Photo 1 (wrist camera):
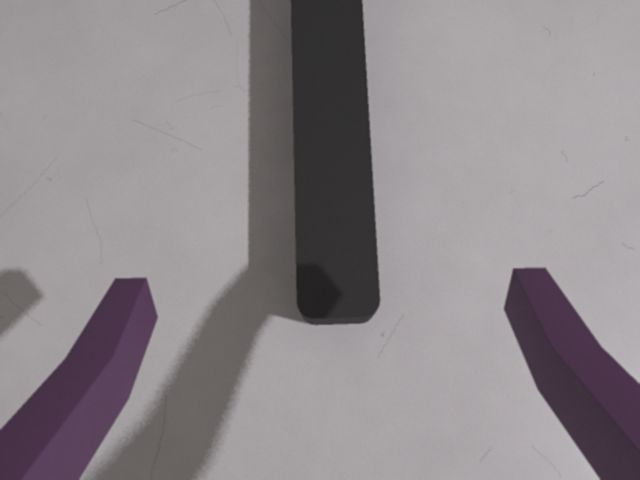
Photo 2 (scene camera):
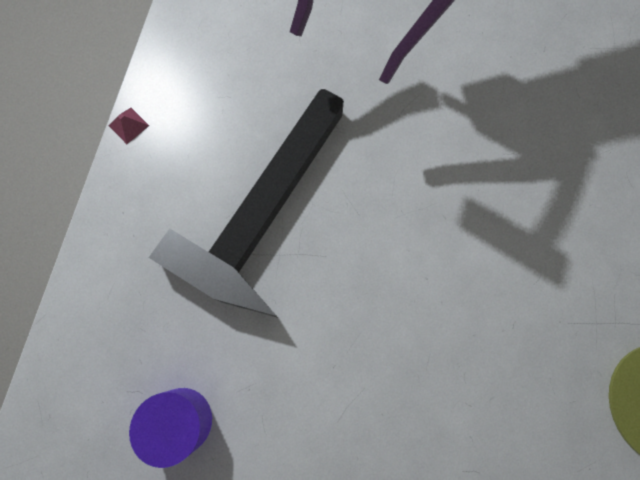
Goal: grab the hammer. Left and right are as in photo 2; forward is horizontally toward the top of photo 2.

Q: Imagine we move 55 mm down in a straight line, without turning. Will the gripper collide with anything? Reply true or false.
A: false
